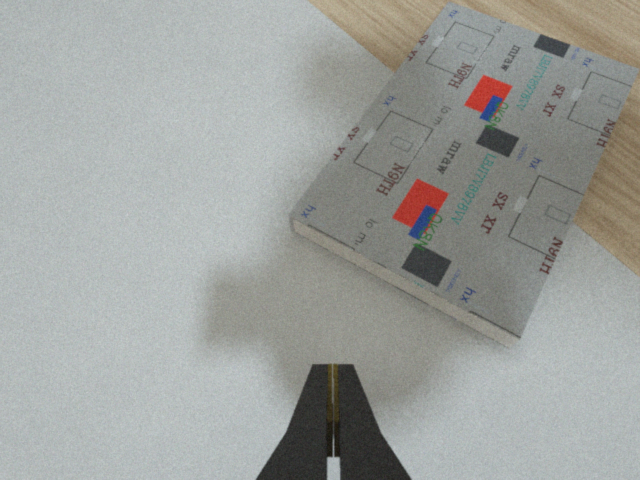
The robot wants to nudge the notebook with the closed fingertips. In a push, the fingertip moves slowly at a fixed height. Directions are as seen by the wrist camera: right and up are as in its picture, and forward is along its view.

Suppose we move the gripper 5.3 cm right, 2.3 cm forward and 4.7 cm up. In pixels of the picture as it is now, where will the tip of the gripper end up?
(482, 225)

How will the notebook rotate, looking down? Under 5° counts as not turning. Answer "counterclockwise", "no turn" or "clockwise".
counterclockwise
